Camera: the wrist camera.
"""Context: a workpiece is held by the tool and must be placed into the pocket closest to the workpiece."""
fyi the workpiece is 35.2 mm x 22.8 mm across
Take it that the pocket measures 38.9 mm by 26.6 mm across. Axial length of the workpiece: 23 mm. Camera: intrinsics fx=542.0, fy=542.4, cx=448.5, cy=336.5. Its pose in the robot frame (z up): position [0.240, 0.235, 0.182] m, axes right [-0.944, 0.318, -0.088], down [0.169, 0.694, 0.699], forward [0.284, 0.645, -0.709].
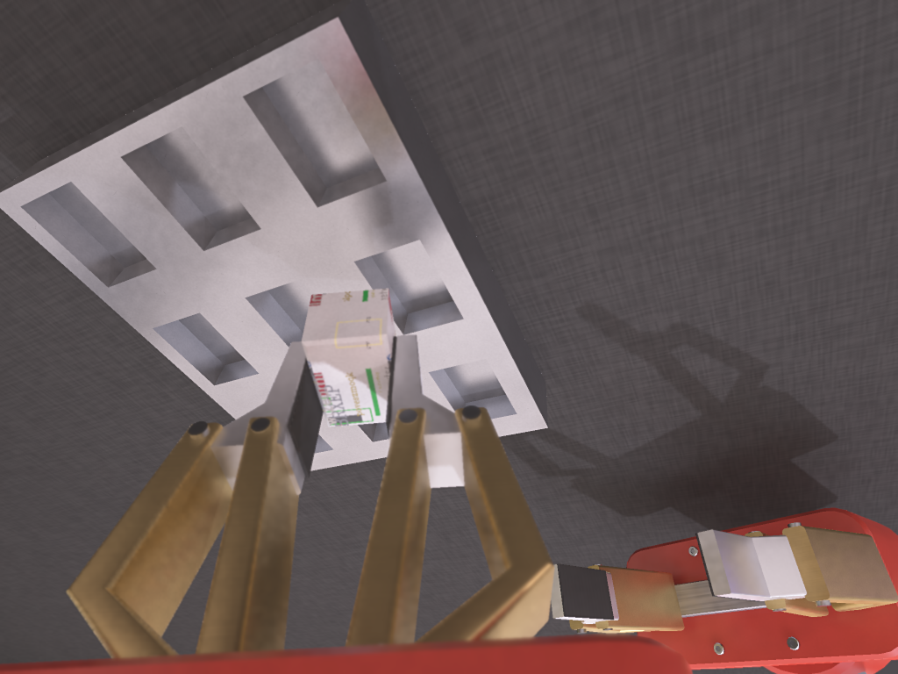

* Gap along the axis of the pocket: 34 mm
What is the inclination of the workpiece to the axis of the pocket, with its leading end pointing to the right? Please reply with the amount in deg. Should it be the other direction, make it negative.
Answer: -7
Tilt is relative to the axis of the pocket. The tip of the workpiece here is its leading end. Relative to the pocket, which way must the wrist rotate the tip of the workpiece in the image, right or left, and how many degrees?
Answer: Right, 7 degrees
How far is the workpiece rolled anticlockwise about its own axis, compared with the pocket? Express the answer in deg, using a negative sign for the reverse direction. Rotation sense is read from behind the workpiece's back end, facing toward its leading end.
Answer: -21
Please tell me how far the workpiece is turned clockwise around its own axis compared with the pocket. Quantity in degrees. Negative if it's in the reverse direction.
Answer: 21
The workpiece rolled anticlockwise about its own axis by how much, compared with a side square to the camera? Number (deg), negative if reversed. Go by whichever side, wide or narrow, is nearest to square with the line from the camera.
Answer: 13
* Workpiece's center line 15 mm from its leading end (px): (356, 367)
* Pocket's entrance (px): (410, 291)
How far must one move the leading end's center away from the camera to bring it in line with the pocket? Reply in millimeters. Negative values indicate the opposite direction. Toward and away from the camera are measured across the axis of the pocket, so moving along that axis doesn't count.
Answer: 6
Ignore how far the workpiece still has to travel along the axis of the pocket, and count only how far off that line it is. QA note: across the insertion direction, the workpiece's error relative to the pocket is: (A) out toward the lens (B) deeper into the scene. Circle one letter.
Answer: A
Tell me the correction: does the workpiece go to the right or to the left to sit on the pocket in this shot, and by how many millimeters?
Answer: To the right, 13 millimeters
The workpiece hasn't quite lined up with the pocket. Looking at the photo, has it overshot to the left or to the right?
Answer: It has overshot to the left.
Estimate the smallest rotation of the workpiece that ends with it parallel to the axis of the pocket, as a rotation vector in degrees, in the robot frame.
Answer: [-1, 9, 0]
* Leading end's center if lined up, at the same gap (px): (396, 356)
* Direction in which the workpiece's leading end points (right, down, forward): [-0.06, -0.65, 0.75]
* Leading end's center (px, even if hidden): (359, 334)
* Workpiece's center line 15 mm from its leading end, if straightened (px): (349, 369)
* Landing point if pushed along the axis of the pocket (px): (378, 269)
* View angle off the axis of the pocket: 41 degrees
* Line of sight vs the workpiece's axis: 41 degrees
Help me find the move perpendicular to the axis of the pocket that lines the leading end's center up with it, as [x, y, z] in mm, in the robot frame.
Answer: [-7.7, 12.4, 0.0]
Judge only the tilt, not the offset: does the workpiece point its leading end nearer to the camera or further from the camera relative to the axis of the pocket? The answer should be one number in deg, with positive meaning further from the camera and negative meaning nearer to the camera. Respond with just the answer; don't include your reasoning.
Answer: 6
